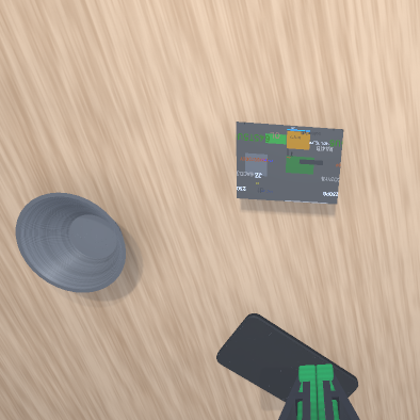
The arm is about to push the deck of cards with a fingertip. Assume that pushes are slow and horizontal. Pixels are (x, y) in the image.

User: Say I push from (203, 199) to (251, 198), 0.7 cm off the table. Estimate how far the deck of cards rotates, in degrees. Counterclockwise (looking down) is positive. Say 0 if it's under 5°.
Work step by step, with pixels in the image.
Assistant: In the image, it goes mostly right.
The center of mass is at (289, 164).
The push's line passes below the center of mass.
Pushing right, below the center of mass, turns it counterclockwise.
Answer: 10
